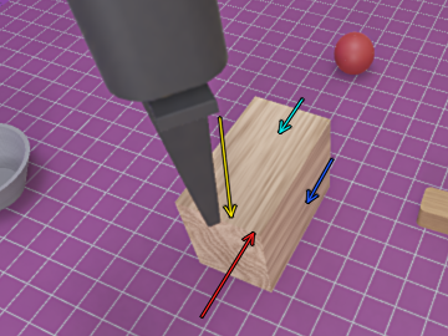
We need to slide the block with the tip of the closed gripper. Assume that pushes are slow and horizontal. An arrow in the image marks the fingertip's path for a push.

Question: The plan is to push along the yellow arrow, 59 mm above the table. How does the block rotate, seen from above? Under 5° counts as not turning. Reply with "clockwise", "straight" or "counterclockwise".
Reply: counterclockwise
